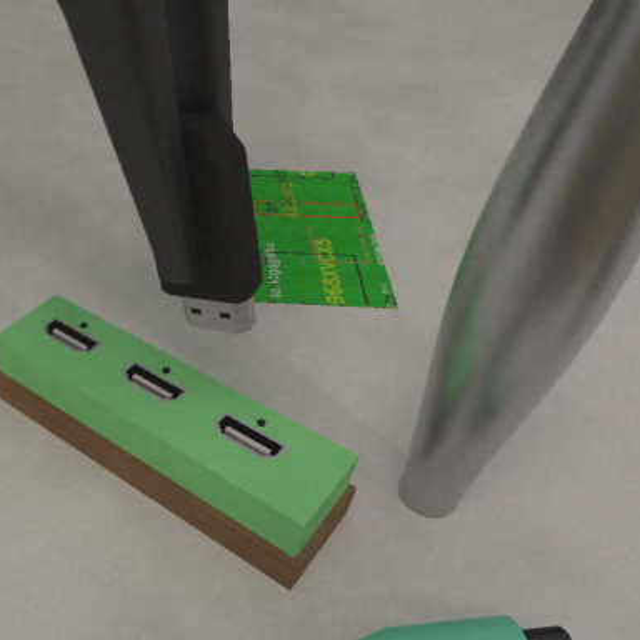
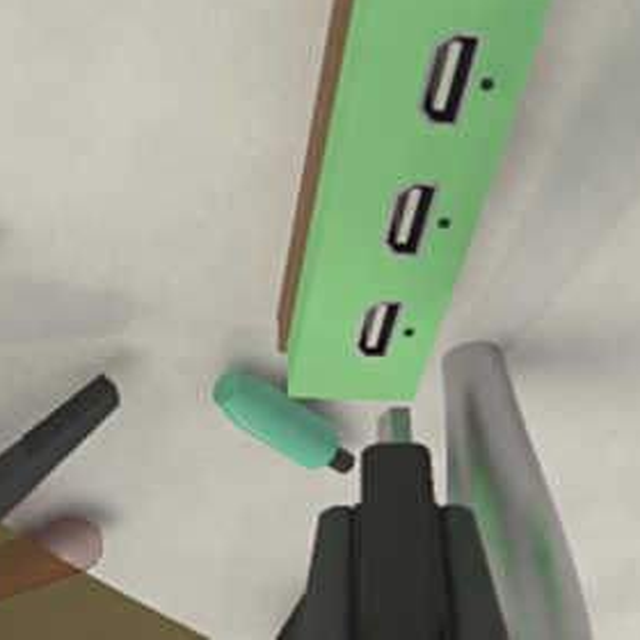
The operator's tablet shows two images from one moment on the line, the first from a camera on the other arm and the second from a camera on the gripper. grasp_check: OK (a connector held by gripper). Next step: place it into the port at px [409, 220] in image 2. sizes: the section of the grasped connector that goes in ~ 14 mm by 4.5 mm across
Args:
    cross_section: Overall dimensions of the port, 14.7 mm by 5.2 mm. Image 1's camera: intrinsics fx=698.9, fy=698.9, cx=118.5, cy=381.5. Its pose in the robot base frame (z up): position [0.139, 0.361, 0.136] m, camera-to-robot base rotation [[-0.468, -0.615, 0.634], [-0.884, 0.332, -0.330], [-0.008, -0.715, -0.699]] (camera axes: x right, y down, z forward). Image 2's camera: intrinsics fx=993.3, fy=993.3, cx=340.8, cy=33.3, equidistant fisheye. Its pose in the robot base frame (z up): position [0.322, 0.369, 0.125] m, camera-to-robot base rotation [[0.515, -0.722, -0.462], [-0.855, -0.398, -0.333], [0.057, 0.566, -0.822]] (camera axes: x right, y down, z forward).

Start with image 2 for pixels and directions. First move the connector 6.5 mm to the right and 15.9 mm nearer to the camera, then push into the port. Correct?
Not yet. Tilt the connector's back end 2.0° to the right and 13.8° further from the camera, pivoting on its leading end. Turn it 8.6° clockwise, as seen from its back end. Then make that move, and guide it straight in.
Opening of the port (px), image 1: (152, 383)
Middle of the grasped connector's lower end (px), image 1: (218, 324)
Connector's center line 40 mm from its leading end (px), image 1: (181, 124)
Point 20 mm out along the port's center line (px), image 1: (154, 317)
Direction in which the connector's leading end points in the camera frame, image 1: [0.24, 0.74, 0.63]
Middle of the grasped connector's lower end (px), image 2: (392, 441)
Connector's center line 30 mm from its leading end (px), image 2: (399, 609)
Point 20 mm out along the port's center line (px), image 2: (424, 324)
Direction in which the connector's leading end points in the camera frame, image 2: [0.01, -0.36, 0.93]
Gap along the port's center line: 28.2 mm
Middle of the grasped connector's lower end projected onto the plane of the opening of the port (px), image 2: (376, 293)
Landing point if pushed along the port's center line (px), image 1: (207, 422)
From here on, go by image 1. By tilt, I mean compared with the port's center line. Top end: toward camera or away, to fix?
toward
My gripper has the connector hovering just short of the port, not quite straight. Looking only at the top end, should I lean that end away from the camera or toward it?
Toward the camera.
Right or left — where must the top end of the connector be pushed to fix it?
It must be pushed to the right.
